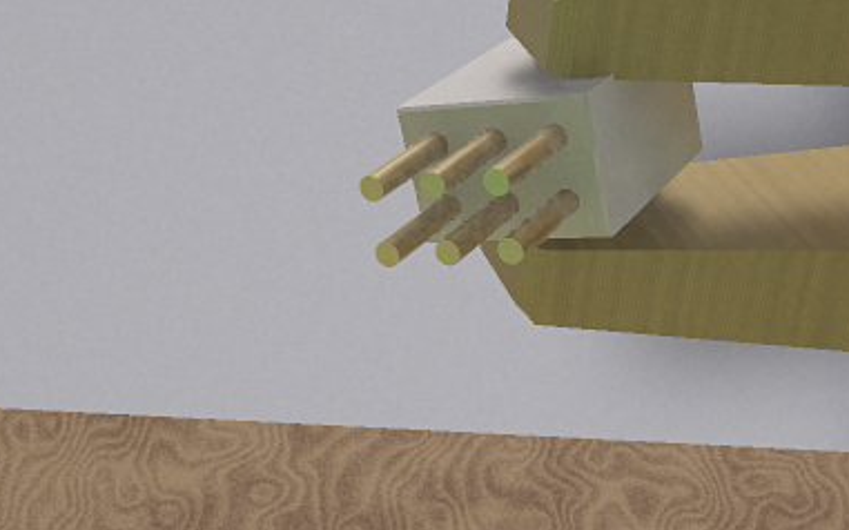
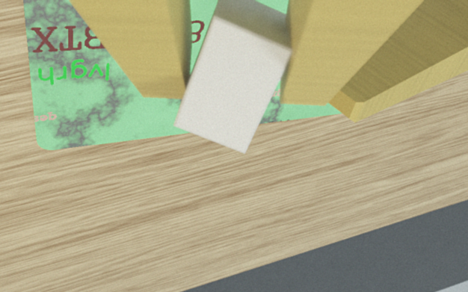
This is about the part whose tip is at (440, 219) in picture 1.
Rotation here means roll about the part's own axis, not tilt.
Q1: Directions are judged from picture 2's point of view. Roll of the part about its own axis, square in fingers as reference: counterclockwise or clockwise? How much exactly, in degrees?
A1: Clockwise, 20°
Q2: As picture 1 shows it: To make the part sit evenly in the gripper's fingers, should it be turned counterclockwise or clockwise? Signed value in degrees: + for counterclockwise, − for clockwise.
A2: -20
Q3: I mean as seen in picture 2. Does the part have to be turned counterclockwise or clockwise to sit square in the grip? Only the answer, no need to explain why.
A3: Counterclockwise
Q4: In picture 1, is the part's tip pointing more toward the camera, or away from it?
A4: Toward
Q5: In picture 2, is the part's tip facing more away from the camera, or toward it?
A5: Away
